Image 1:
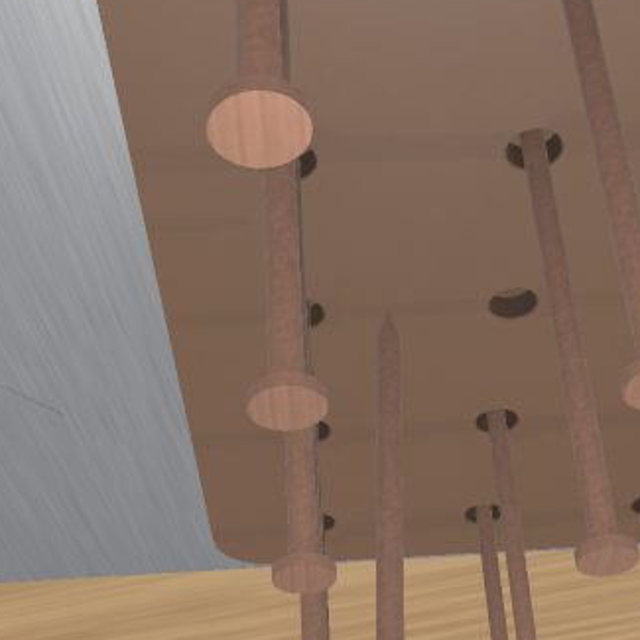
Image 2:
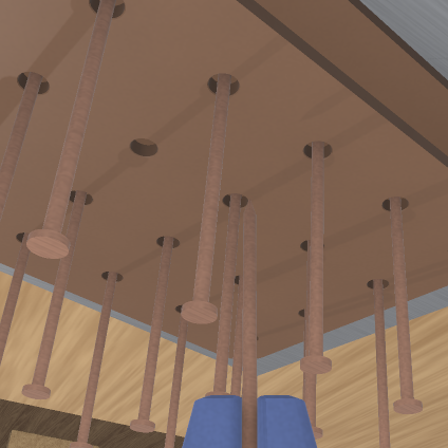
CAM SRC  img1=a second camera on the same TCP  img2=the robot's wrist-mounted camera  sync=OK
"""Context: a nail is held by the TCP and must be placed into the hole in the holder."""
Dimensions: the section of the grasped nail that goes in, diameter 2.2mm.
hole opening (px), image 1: (513, 304)
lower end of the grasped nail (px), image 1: (388, 310)
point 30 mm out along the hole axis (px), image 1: (551, 554)
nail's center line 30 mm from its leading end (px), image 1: (390, 603)
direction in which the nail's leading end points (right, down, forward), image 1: [0.00, -0.83, 0.56]
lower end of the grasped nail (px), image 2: (249, 199)
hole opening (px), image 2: (144, 148)
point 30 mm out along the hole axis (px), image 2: (119, 289)
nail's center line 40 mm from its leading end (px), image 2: (249, 418)
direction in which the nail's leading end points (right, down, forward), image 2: [0.00, -0.83, 0.56]
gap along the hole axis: 11 mm
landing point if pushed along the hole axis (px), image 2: (253, 150)
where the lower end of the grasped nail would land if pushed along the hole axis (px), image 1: (379, 218)

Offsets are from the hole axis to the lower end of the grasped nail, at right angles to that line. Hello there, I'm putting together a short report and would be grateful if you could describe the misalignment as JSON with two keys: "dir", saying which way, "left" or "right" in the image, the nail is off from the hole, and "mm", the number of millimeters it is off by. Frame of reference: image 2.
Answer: {"dir": "right", "mm": 20}

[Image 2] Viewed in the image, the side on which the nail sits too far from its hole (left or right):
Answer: Right

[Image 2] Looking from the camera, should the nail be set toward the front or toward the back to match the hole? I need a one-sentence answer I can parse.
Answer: It should be set toward the back.

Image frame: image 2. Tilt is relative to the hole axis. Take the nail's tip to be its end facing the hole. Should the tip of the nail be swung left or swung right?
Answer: It should be swung right.

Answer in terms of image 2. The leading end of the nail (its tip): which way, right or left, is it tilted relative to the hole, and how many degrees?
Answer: Left, 3°

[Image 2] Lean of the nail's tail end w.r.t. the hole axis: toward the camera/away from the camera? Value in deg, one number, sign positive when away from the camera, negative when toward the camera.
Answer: -2

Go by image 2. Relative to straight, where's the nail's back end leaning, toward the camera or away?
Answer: It's leaning toward the camera.

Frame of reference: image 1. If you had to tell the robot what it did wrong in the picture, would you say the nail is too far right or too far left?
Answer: I'd say it's too far left.
